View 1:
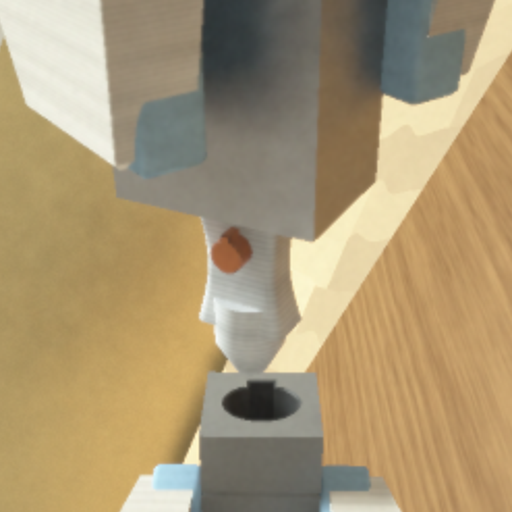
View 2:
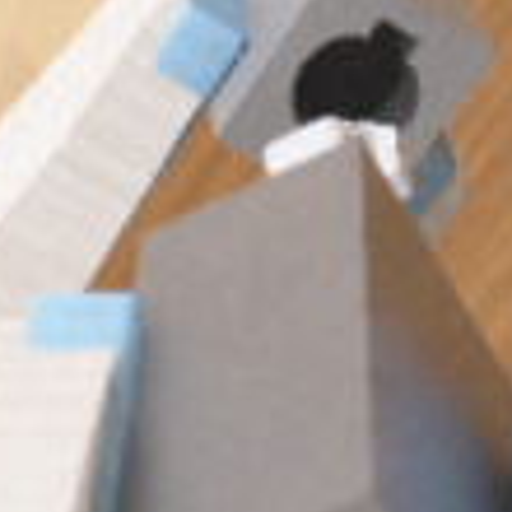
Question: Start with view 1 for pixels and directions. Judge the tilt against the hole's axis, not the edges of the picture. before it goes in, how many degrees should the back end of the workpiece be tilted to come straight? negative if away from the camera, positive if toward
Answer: -10°
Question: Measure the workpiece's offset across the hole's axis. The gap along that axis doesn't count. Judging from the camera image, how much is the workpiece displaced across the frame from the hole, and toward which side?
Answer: 1.2 mm toward the left
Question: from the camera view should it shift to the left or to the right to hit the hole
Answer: to the right
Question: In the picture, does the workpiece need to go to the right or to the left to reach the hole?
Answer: It needs to go to the right.
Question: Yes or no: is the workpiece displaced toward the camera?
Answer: Yes
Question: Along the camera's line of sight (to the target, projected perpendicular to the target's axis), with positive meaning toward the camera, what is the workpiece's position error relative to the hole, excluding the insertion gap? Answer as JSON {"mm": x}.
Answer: {"mm": 2.2}
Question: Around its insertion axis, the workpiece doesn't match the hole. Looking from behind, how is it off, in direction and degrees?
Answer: Clockwise by 28°
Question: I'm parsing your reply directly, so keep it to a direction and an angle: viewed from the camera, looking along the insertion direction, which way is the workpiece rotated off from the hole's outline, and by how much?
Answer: clockwise 28°
